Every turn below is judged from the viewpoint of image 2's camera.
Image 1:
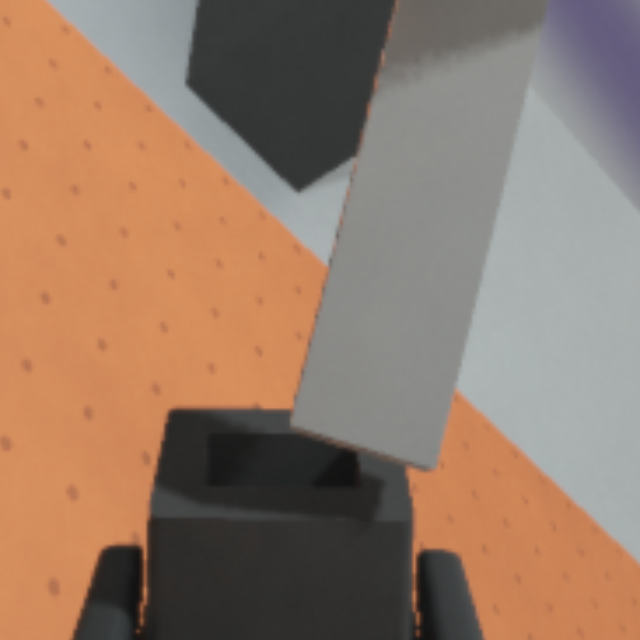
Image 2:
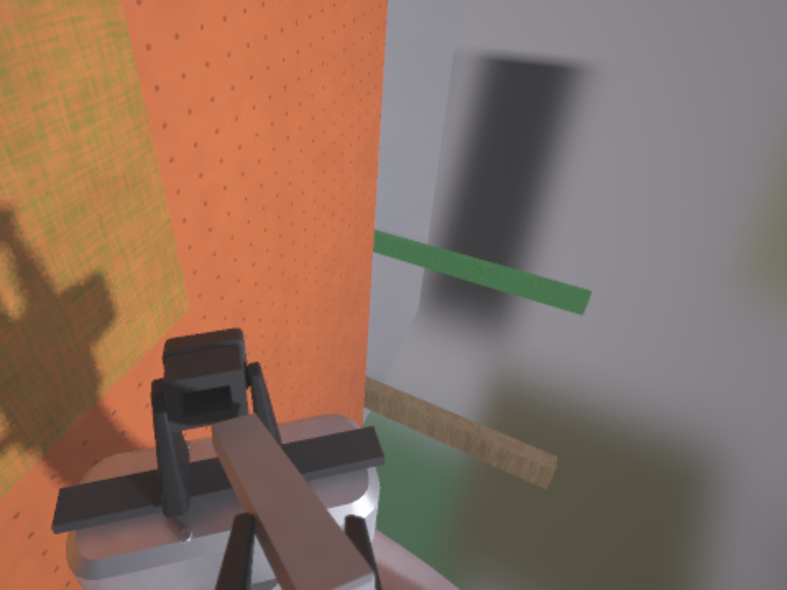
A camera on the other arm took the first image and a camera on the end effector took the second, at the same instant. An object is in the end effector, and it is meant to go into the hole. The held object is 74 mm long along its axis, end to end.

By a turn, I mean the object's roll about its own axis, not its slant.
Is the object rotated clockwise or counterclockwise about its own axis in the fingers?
counterclockwise
